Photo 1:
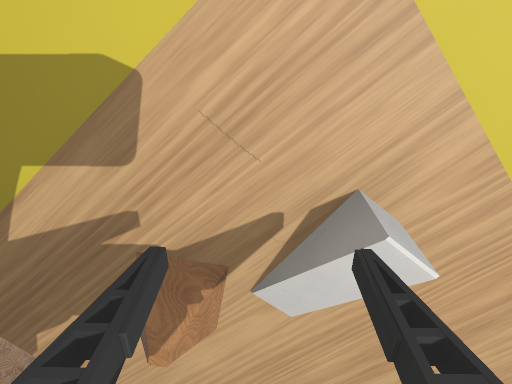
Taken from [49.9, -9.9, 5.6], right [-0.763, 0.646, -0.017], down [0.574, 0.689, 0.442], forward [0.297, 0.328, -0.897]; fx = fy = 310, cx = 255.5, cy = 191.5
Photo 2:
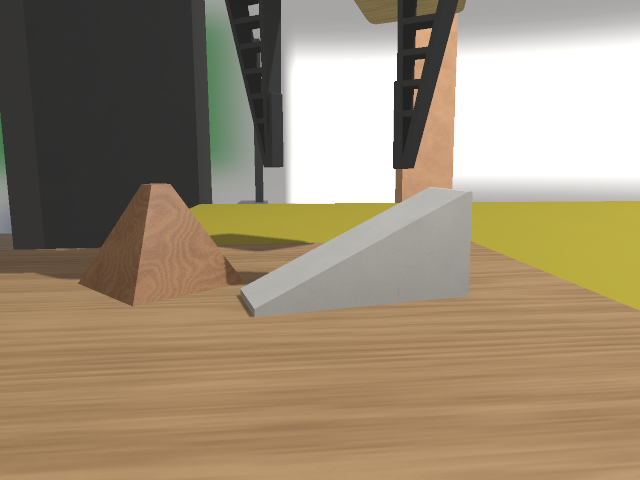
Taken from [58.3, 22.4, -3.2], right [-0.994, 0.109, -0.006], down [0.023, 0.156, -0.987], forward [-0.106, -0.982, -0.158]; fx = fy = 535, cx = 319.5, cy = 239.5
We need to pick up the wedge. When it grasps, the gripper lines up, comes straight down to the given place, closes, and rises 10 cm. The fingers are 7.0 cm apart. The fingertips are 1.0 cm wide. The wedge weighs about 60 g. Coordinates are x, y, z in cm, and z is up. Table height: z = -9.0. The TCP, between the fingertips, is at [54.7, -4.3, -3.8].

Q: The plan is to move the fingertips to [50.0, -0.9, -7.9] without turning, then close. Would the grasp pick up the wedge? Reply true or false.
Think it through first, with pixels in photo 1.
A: Open fingertips: [306, 197] and [450, 198]
Their height above the table: 1.1 cm
Way in: clear.
The fingers overlap it by 3.3 cm from their tips.
They only catch its edge, so the first finger pushes it aside.
Answer: false

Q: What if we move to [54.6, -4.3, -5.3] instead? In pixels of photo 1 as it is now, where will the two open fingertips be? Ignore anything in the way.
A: [176, 233] and [344, 235]

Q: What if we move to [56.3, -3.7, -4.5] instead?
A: [155, 274] and [322, 276]

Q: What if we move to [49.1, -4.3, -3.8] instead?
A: [284, 168] and [502, 170]

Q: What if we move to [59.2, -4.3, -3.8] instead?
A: [95, 310] and [261, 313]

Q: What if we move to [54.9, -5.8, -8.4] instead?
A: [168, 182] and [309, 183]

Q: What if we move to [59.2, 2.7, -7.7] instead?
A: [218, 326] and [334, 327]

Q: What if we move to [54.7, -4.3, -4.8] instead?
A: [173, 242] and [346, 244]
